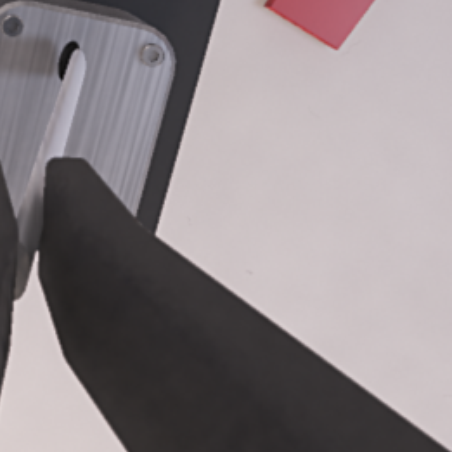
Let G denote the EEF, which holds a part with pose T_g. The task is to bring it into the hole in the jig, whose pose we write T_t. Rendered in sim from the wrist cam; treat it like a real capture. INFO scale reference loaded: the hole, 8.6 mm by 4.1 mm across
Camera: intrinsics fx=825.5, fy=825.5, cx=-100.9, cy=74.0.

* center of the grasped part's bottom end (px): (77, 67)
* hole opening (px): (69, 61)
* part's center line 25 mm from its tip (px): (63, 113)
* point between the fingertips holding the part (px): (19, 219)
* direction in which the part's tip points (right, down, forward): [0.29, -0.30, 0.91]
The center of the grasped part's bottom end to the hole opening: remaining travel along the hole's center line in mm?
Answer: Can't tell exactly when looking along the axis: roughly 3 to 21 mm. A look from the side would settle it.
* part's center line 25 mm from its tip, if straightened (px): (96, 95)
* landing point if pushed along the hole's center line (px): (73, 62)
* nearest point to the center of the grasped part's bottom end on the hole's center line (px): (72, 66)
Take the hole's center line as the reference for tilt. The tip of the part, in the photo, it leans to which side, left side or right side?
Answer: right
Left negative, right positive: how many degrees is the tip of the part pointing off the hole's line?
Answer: 12°
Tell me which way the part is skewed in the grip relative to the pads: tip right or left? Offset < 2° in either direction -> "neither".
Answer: right
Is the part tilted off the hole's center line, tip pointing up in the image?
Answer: yes
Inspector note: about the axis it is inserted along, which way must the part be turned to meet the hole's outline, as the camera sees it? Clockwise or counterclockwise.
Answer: clockwise
